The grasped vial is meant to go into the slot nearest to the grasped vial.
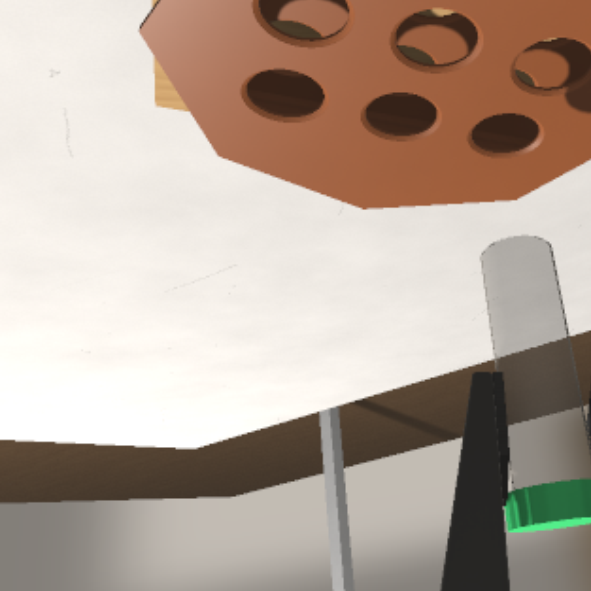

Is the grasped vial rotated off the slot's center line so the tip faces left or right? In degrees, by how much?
Left, 4 deg
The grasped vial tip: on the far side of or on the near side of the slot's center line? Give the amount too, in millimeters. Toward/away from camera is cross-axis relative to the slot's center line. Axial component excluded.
Far side, 1.2 mm
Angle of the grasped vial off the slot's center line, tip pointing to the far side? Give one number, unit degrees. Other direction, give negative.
0
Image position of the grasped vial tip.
(515, 250)
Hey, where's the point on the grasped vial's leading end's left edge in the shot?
(483, 255)
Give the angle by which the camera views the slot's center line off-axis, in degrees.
55 deg
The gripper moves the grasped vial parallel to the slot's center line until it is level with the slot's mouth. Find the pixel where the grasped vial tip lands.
(505, 139)
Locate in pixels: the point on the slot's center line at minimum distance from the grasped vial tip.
(515, 248)
